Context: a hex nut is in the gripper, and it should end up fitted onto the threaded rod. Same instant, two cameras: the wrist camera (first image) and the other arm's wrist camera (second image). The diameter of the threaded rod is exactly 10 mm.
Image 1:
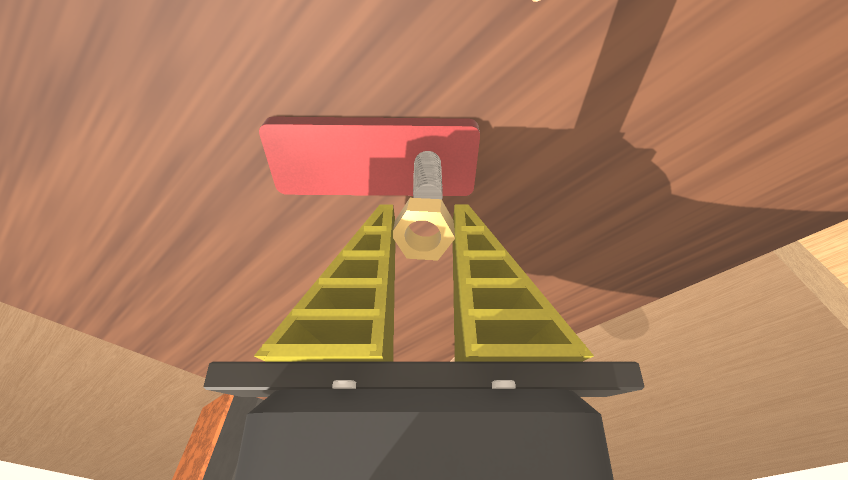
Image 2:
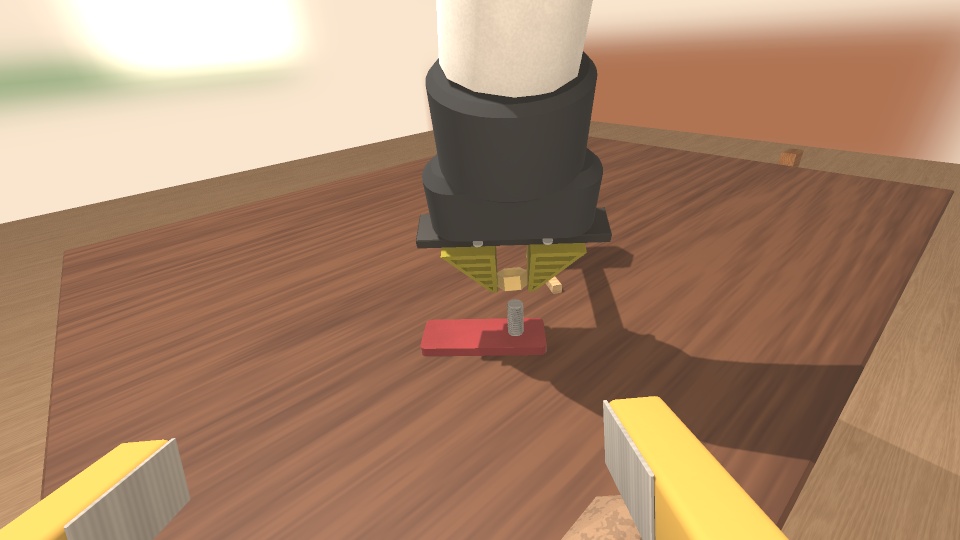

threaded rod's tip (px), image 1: x=427, y=197
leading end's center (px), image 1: x=425, y=221
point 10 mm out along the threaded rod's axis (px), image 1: x=428, y=216
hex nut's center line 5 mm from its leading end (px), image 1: x=423, y=230
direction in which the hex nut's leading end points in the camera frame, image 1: [0.08, -0.53, 0.85]
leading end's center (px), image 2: x=513, y=285
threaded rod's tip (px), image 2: x=515, y=303
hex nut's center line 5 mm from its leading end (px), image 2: x=512, y=277
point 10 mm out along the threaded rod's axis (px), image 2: x=514, y=289
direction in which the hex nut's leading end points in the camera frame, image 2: [0.13, 0.94, 0.32]
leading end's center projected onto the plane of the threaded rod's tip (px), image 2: x=513, y=303
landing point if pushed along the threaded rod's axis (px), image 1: x=425, y=197
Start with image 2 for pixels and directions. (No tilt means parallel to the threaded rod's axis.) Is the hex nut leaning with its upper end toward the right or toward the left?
Its upper end is leaning toward the left.
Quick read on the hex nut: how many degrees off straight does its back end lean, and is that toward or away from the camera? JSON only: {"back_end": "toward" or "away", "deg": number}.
{"back_end": "away", "deg": 10.7}
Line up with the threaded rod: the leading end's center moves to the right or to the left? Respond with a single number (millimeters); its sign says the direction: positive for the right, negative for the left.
0.9
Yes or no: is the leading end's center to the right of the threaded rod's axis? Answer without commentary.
no
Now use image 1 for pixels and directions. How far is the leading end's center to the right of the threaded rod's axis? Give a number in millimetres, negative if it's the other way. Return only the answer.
-0.9
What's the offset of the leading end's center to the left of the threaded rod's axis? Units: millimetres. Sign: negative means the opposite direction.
0.9
